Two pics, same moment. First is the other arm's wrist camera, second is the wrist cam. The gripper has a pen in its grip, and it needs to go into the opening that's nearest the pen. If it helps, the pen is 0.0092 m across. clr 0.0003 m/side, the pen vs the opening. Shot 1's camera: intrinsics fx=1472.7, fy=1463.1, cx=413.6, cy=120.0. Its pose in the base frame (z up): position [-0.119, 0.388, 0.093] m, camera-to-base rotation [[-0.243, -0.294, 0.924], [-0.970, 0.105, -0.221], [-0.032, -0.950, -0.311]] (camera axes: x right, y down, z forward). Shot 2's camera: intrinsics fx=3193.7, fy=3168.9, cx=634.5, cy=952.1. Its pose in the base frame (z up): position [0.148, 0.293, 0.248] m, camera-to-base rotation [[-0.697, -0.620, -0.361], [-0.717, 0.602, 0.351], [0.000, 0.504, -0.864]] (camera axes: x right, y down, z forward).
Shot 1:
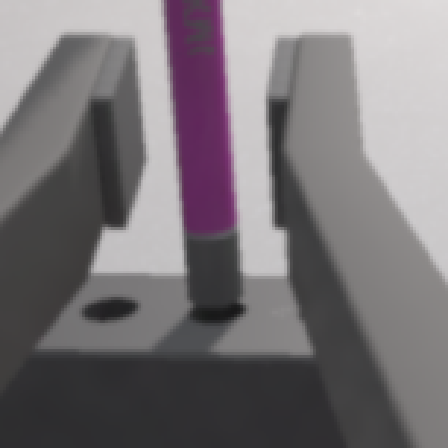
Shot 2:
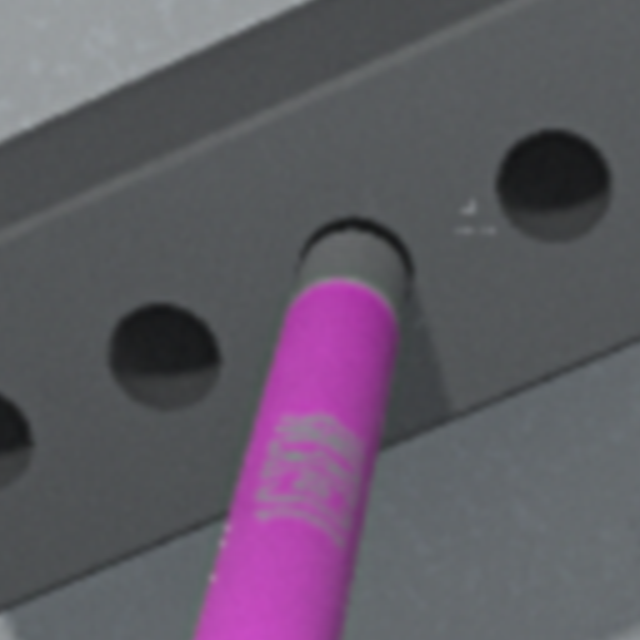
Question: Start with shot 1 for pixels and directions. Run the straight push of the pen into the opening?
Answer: Yes. It's lined up and straight, so guide it straight in.
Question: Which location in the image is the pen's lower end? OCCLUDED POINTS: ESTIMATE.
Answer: (216, 300)
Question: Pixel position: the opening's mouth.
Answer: (217, 311)
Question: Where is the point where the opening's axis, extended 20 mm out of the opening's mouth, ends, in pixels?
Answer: (208, 198)
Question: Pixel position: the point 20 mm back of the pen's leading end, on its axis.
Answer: (207, 187)
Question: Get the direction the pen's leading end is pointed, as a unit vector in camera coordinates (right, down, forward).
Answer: [0.03, 0.95, 0.31]
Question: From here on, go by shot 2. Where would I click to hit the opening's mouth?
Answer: (356, 273)
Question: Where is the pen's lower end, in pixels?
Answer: (354, 281)
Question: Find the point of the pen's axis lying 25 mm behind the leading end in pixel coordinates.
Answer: (329, 384)
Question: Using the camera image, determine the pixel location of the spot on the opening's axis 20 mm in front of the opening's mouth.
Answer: (337, 353)
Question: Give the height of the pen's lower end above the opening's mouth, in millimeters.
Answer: 1.9
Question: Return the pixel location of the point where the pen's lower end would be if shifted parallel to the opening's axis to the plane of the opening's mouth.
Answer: (356, 273)
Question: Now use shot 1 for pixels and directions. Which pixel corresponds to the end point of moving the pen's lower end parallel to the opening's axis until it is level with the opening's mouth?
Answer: (217, 311)
